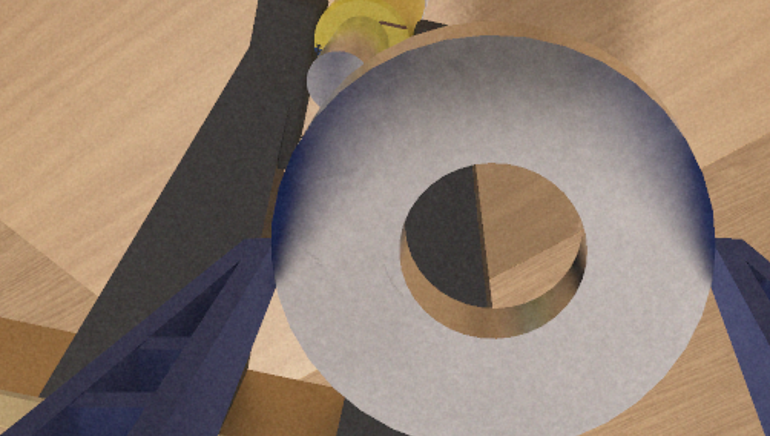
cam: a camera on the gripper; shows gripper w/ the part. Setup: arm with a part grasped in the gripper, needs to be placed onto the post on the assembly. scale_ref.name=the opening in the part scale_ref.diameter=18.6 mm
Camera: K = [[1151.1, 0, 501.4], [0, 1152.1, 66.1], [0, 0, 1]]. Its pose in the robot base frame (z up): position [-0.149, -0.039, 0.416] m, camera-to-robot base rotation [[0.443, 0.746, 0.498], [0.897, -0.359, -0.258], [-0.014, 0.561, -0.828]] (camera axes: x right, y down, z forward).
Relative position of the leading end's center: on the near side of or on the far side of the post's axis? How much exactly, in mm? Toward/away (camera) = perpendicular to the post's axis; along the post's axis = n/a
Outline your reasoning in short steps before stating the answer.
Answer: Leading end at [493, 226], post at [338, 82]
Gap along the axis ≈ 20.7 mm
Pushed straight on, it lands at [494, 164]
Its miss has a component of 41.3 px to the far side
Scale that way ≈ 7.94 px/mm
Offset = 41.3 / 7.94 = 5.2 mm
Answer: Far side, 5.2 mm
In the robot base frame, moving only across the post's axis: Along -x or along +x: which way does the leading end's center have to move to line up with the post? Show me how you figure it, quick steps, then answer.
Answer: Move right ≈ -20.7 mm, along [0.64, 0.76, 0.08]
Move to the far side ≈ -5.2 mm, along [0.70, -0.63, 0.35]
x: -20.7 × 0.64 + -5.2 × 0.7 = -16.9 mm
Answer: -x
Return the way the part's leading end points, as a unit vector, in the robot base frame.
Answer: [0.31, -0.17, -0.94]
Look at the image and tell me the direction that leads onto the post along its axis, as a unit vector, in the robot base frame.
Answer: [0.32, -0.17, -0.93]
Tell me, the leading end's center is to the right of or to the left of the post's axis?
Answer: Right
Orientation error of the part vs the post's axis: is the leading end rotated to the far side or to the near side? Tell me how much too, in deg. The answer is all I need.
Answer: 0 degrees
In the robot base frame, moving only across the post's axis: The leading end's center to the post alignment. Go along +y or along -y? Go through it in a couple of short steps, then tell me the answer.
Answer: Move right ≈ -20.7 mm, along [0.64, 0.76, 0.08]
Move to the far side ≈ -5.2 mm, along [0.70, -0.63, 0.35]
y: -20.7 × 0.76 + -5.2 × -0.63 = -12.5 mm
Answer: -y
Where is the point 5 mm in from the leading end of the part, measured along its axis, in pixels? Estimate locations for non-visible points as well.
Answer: [493, 244]
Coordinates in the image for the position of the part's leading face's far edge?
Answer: [442, 408]
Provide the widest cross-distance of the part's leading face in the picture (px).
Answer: 418 px
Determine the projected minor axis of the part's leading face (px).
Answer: 392 px
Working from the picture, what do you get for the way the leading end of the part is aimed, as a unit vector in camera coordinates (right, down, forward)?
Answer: [0.00, -0.24, 0.97]
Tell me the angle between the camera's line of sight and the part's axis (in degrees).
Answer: 22 degrees
